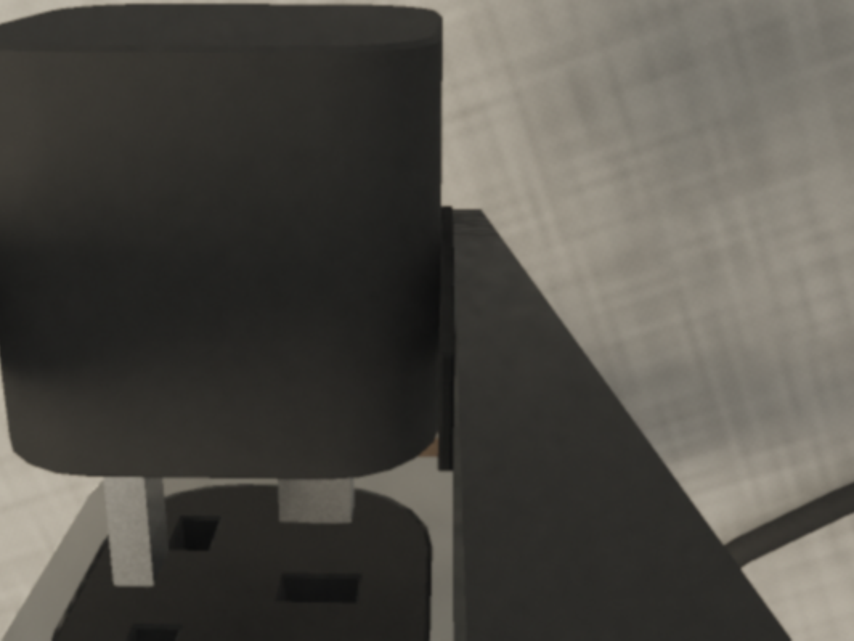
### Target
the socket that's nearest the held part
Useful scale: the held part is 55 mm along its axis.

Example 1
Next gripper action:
It's lined up and straight, so guide it straight in.
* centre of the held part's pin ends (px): (251, 515)
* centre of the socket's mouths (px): (255, 586)
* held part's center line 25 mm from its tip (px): (240, 309)
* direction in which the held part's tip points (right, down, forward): [0.00, 0.95, 0.31]
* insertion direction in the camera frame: [-0.01, 0.95, 0.31]
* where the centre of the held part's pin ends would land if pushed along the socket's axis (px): (255, 586)
